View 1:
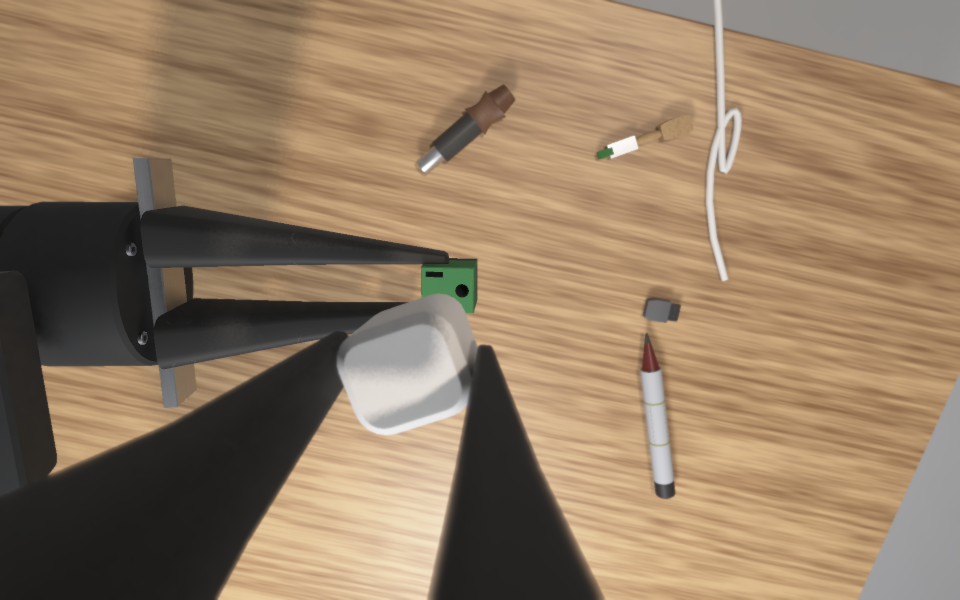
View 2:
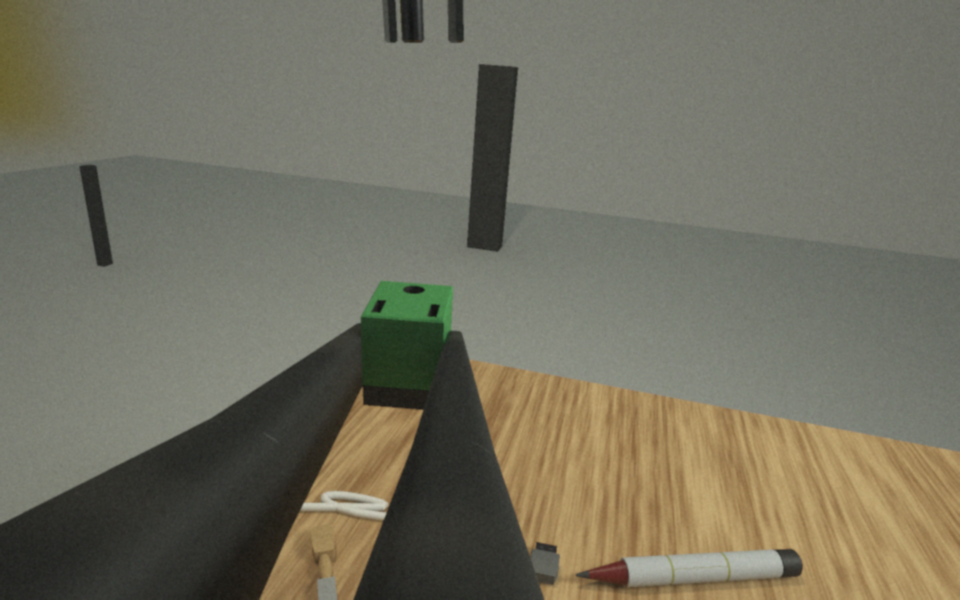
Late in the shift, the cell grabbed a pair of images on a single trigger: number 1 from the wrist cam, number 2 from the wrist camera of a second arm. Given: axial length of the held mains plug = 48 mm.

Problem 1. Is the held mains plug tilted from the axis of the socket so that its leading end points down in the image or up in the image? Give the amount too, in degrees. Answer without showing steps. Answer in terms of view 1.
3 degrees down

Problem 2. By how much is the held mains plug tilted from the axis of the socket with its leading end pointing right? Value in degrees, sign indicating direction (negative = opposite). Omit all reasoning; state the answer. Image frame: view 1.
0

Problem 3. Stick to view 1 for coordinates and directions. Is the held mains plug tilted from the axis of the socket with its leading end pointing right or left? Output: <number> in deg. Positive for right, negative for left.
0

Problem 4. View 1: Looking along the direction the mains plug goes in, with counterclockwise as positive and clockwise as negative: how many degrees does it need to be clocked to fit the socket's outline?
-20°

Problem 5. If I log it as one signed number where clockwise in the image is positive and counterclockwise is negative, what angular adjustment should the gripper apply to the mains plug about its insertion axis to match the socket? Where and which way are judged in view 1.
20°

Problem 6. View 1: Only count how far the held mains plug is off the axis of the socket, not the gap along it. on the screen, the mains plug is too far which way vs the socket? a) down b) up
a

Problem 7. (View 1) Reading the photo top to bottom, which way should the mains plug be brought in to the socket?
Toward the top
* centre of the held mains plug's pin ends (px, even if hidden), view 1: [432, 331]
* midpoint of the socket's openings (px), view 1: [447, 290]
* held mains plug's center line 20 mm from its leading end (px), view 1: [422, 347]
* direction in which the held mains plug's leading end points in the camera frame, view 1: [0.06, -0.17, 0.98]
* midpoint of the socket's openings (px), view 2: [410, 299]
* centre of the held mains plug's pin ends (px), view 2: [418, 42]
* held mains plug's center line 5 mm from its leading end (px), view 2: [417, 14]
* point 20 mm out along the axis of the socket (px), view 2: [410, 217]
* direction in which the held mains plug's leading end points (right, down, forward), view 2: [0.00, 0.91, 0.41]
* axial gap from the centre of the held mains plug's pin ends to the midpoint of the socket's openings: 55.6 mm
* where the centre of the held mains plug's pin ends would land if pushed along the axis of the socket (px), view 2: [415, 296]
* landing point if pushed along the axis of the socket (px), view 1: [451, 292]

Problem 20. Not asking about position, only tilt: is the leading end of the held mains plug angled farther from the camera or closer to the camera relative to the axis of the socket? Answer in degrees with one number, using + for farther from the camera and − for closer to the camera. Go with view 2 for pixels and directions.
-1
